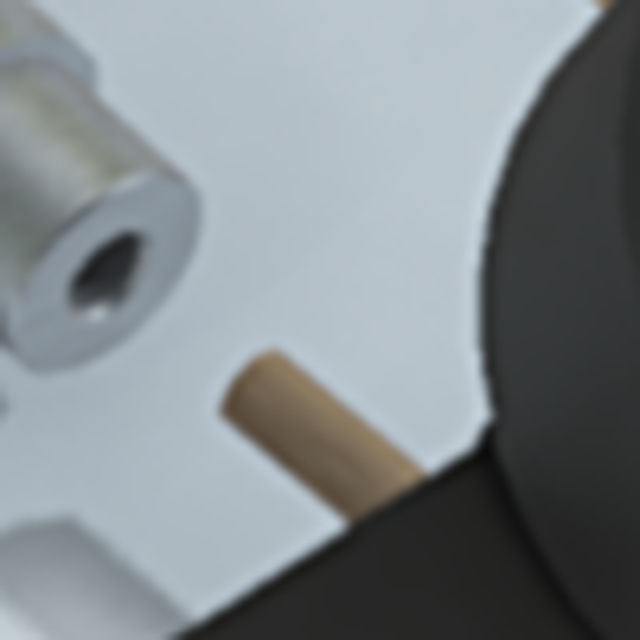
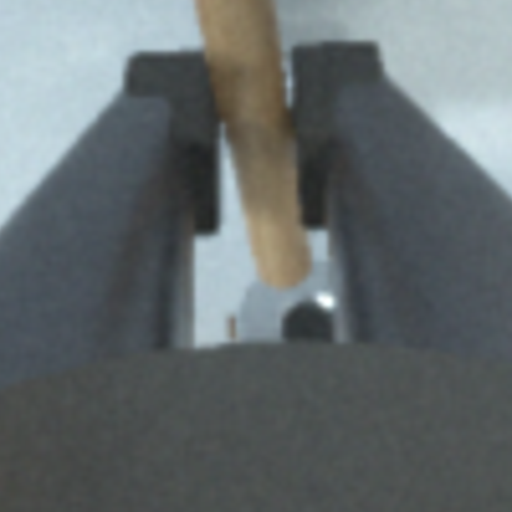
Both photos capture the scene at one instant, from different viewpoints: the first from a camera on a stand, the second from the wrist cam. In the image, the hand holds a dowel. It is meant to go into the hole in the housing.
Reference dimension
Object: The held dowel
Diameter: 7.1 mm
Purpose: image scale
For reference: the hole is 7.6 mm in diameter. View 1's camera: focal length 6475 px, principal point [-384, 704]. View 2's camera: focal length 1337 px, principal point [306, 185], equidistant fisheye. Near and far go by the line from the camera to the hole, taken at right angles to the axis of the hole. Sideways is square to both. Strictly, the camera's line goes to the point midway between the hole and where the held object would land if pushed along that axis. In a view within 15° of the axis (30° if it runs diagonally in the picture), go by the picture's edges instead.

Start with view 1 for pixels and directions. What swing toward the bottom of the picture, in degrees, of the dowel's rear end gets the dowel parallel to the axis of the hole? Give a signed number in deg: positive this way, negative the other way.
+3
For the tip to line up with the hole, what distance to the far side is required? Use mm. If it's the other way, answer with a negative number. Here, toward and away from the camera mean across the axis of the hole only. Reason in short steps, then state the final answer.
View 1: tip at [252, 386], hole at [109, 276]
View 2: tip at [283, 262], hole at [310, 324]
Let g be the gap along the axis, d the offset away from view 1's camera, and s the offset downward in view 1
s ≈ -1.3 mm
In view 1 it looks 13.8 mm out along the axis: 0.87 g + 0.5 d = 13.8
In view 2 it looks 7.6 mm out along the axis: 0.39 g + 0.78 d + 0.49 s = 7.6
Solving: g = 13.7 mm, d = 3.7 mm
Answer: -3.7
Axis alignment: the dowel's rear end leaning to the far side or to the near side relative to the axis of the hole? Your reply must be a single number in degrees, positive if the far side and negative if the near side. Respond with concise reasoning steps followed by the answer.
If it were straight, the dowel would be seen about 62° from end-on
It's seen about 63° from end-on
Its rear end leans 63 - 62 = 1° to the far side, so its tip points to the near side
Answer: +1
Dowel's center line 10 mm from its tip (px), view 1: [343, 461]
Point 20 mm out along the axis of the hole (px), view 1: [277, 432]
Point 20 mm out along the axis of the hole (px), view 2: [309, 258]
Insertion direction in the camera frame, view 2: [0.01, 0.48, 0.88]
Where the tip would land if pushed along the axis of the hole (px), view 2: [286, 306]
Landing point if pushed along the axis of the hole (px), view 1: [139, 280]
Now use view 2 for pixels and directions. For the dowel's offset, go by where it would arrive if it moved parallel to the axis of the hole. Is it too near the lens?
No
